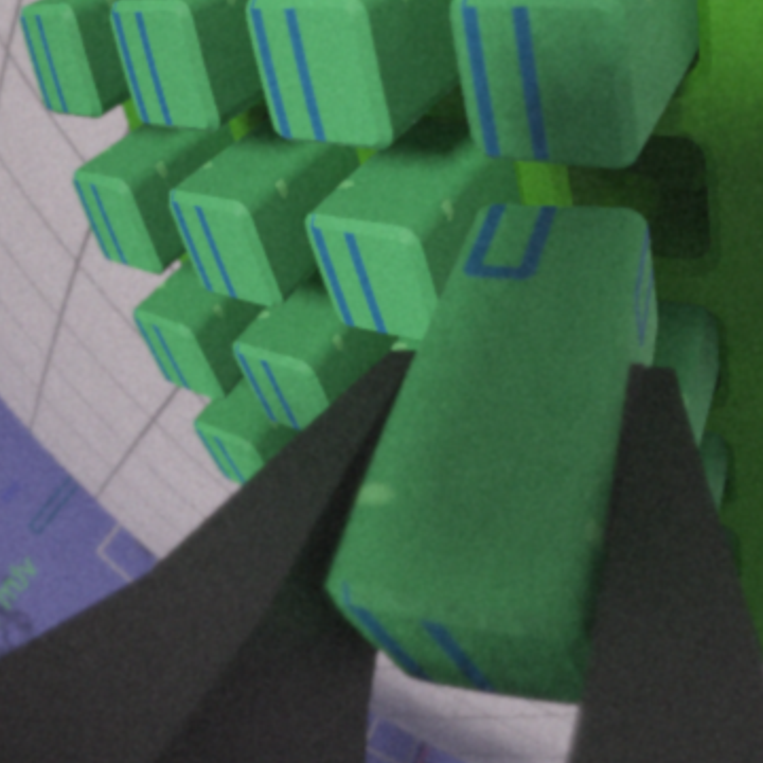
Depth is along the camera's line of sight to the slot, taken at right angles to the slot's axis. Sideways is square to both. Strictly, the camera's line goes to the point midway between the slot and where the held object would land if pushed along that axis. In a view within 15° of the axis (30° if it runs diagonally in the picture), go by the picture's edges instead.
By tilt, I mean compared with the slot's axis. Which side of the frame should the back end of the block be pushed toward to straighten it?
Left

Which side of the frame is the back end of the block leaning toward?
Right

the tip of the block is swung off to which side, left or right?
left

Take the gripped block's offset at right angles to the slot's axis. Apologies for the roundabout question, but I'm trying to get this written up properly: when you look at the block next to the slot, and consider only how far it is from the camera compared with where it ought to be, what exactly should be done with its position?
Move it farther from the camera

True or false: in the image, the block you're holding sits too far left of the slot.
True

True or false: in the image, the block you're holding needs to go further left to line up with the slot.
False
